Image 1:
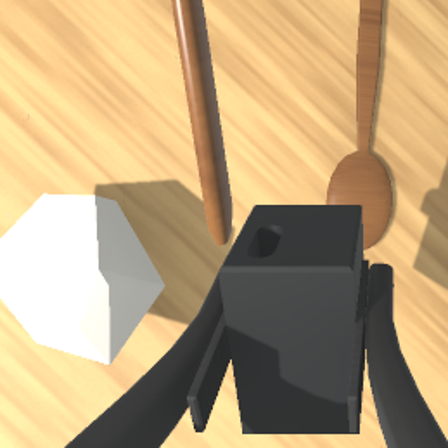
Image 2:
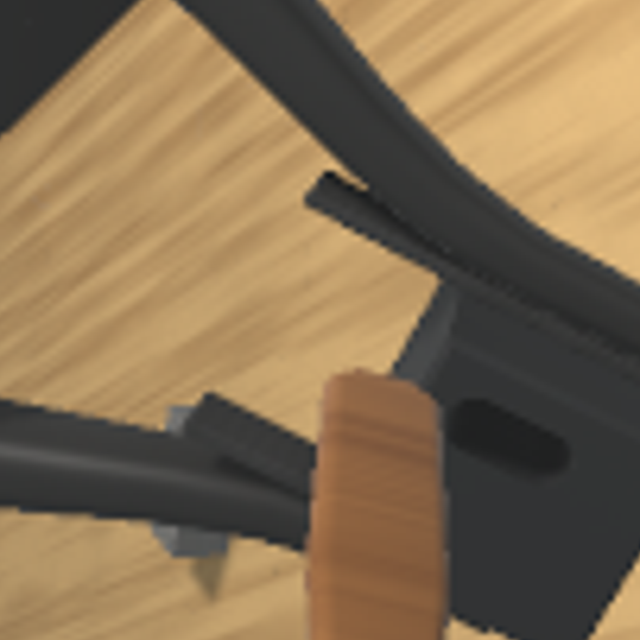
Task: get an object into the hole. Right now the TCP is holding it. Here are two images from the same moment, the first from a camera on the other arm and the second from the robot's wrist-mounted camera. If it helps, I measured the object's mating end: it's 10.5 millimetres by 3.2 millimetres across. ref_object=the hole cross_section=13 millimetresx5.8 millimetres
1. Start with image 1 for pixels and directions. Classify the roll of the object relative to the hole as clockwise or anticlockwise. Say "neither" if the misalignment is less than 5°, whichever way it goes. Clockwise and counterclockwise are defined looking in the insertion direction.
anticlockwise

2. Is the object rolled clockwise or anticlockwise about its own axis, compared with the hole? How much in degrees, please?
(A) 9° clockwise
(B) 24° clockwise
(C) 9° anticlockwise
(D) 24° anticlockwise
C

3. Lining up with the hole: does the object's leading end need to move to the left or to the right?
right

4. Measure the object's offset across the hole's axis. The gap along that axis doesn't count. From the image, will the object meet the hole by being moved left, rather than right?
No

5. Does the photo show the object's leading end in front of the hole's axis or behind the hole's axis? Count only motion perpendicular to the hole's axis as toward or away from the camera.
in front

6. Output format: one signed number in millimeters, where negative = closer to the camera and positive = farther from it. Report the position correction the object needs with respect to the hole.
12.1

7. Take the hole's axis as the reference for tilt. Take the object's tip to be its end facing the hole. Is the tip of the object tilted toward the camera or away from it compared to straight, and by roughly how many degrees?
Toward the camera, 7°
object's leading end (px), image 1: (223, 237)
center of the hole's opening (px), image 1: (265, 240)
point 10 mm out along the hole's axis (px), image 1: (261, 198)
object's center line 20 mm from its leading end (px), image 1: (207, 129)
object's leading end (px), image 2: (382, 385)
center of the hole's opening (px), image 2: (509, 443)
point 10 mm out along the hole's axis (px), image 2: (502, 487)
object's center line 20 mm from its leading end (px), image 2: (380, 479)
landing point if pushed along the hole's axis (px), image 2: (394, 348)
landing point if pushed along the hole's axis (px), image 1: (230, 280)

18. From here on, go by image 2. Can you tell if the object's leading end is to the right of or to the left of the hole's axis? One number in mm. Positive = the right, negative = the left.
-12.5
